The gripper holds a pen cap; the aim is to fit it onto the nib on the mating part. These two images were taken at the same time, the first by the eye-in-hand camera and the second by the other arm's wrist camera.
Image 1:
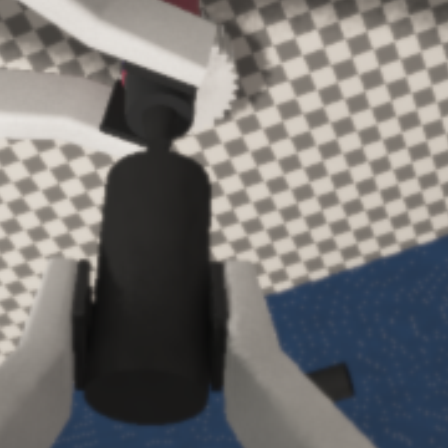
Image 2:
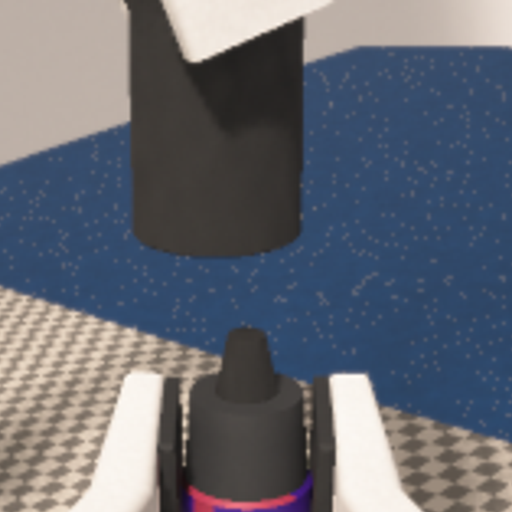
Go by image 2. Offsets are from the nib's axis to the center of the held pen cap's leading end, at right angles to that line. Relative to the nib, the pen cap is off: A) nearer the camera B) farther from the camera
A
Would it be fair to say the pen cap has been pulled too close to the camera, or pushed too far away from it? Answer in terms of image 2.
pulled
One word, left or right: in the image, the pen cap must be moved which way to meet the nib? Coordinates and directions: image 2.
right
